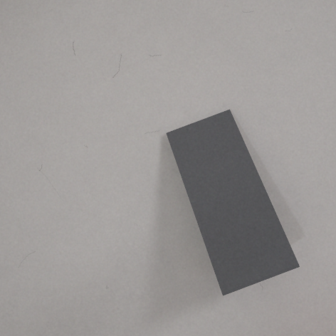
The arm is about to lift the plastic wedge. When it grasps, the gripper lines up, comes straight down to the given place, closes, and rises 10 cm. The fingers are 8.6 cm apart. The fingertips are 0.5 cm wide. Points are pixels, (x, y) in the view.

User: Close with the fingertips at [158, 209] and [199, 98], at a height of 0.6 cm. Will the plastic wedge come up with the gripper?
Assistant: No.
